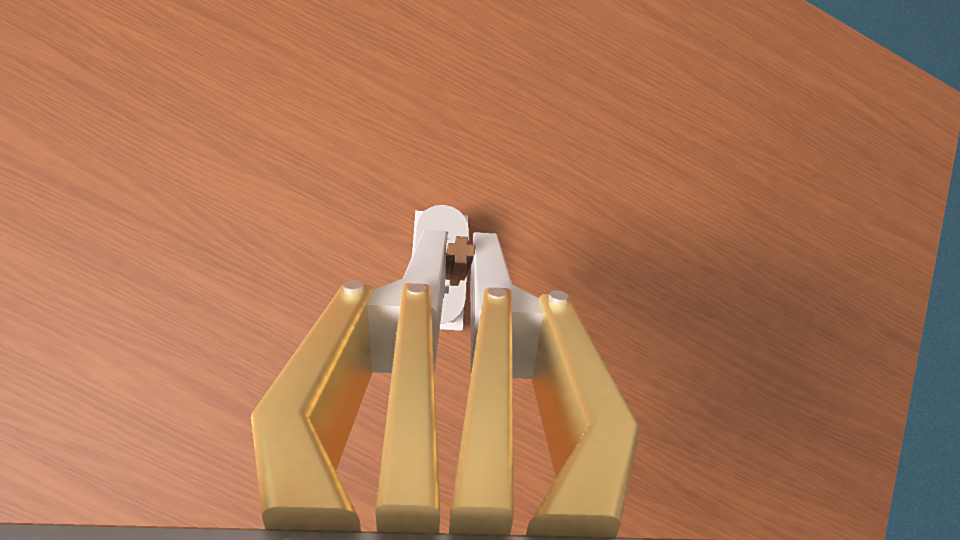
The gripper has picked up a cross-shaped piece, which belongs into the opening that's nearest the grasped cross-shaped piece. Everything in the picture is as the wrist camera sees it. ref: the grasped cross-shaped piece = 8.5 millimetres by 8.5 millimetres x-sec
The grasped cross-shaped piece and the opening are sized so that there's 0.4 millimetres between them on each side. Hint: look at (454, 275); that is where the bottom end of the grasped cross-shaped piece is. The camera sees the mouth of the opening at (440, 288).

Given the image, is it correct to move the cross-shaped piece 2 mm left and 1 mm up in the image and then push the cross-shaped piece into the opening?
Not yet. Swing the cross-shaped piece's rear end 3 deg right, pivoting on its bottom. Then make that move, and guide it straight in.

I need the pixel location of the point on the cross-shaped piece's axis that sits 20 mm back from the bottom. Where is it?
(457, 265)

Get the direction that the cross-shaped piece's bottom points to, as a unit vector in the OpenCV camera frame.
[-0.11, 0.21, 0.97]

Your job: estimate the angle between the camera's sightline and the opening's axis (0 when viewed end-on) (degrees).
9

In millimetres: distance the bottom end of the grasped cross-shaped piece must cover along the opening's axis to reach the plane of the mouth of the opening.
Hard to tell when looking along the axis: roughly 32 to 54 mm. A side view would settle it.

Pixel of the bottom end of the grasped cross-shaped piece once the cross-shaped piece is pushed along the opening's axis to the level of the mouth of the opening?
(445, 290)
